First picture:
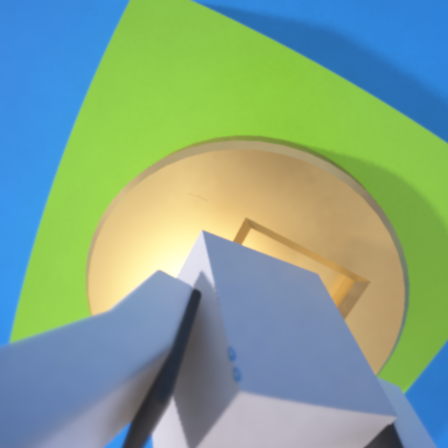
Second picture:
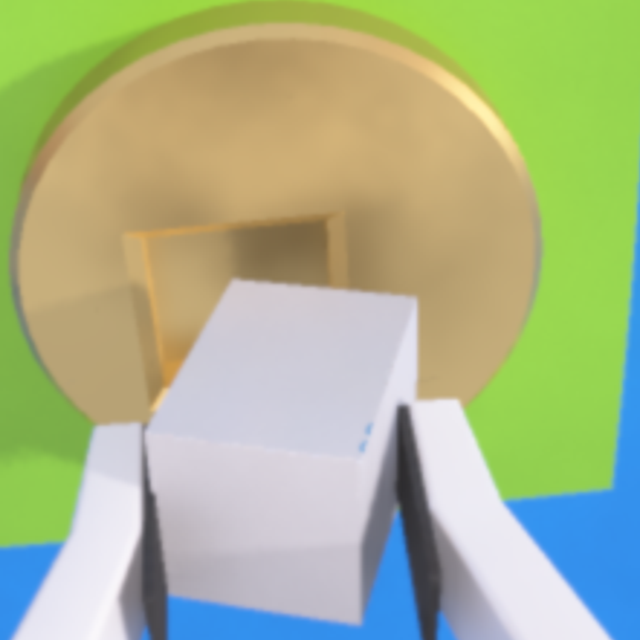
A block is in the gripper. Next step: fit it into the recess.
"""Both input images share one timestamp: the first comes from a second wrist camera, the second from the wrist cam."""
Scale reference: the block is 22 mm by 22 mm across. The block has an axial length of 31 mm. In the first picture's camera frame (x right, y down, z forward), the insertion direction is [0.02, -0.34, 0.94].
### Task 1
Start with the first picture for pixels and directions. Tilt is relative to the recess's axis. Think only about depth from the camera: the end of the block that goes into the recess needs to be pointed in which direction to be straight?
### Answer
Away from the camera
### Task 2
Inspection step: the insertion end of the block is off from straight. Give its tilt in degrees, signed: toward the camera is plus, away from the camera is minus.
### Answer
10°
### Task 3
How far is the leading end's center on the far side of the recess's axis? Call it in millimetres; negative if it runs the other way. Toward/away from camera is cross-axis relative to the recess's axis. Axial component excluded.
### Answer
-5
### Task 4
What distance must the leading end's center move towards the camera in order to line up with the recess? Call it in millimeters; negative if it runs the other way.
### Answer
-5
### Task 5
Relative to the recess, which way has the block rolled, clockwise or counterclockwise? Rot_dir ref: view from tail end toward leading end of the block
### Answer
Clockwise
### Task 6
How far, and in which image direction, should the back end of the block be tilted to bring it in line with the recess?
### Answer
16° to the left
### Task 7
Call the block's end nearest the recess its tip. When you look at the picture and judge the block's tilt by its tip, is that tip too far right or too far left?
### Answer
The tip is too far left.
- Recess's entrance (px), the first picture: [275, 307]
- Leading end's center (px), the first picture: [231, 304]
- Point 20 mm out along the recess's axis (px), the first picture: [275, 368]
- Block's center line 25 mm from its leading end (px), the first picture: [265, 423]
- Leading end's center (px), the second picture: [326, 367]
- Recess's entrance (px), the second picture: [243, 315]
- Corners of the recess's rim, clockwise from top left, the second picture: [140, 246], [328, 227], [338, 380], [163, 397]
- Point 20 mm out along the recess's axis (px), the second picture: [250, 412]
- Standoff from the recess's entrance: 10 mm
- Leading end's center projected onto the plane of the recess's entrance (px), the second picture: [318, 320]
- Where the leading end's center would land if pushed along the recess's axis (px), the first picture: [236, 278]
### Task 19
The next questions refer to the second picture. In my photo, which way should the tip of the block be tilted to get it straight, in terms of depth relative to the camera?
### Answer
Toward the camera
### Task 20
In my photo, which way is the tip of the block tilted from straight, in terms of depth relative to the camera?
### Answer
Away from the camera
